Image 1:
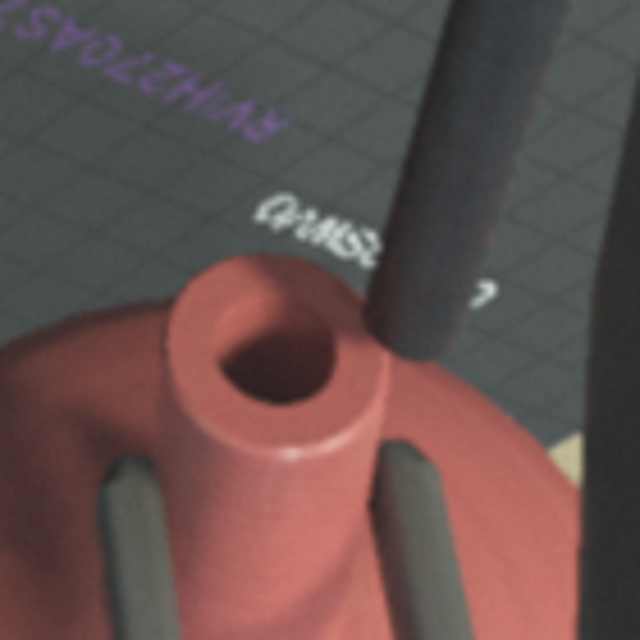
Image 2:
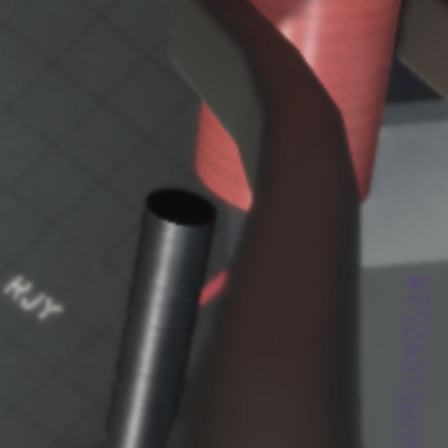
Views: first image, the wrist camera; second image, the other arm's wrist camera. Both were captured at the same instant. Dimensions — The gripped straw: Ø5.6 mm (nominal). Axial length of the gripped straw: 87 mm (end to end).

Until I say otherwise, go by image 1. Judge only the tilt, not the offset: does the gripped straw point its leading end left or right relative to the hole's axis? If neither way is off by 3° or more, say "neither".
Left
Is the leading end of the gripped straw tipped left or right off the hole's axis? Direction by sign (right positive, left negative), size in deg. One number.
-4
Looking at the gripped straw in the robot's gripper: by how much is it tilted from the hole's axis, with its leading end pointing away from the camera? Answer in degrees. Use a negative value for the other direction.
-1
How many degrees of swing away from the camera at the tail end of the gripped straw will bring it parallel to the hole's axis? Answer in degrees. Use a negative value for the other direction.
-1
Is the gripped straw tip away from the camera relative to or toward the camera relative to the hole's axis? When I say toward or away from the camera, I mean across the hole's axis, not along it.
Away
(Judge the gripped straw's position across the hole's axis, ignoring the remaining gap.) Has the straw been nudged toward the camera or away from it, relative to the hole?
Away from it
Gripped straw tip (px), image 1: [410, 317]
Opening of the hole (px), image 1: [274, 348]
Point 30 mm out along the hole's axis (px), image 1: [313, 43]
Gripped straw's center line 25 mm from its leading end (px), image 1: [492, 59]
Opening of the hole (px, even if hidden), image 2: [281, 177]
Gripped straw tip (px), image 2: [181, 206]
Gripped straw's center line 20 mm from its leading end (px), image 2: [143, 409]
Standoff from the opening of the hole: 2.5 mm
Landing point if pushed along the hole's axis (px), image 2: [184, 179]
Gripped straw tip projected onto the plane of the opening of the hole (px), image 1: [406, 340]
